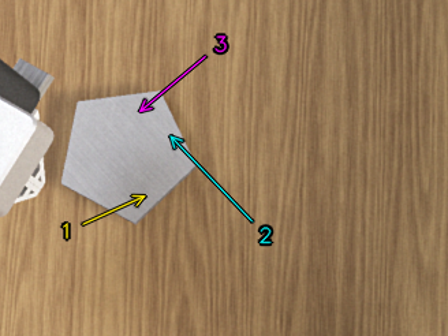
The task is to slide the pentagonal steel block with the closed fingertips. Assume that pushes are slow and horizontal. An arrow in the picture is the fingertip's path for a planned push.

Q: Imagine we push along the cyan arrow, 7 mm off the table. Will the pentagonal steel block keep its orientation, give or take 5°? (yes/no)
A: no
